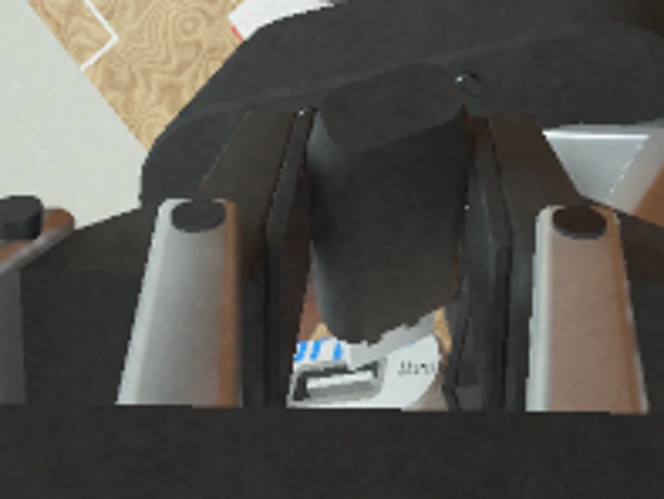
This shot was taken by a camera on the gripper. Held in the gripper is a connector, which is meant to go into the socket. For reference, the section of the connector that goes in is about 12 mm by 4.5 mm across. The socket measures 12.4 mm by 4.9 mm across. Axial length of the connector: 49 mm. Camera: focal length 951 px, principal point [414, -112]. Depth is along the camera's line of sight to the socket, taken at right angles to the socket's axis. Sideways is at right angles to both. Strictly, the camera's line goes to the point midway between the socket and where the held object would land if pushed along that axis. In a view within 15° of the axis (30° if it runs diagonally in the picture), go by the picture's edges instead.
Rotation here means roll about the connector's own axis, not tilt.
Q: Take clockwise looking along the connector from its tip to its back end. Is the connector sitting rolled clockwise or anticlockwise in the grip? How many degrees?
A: clockwise, 25°

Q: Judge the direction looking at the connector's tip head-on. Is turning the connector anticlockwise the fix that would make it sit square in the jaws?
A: yes

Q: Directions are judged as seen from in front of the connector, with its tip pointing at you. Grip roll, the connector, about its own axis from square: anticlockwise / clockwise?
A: clockwise

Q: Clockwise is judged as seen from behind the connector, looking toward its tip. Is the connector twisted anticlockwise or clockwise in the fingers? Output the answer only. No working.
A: anticlockwise
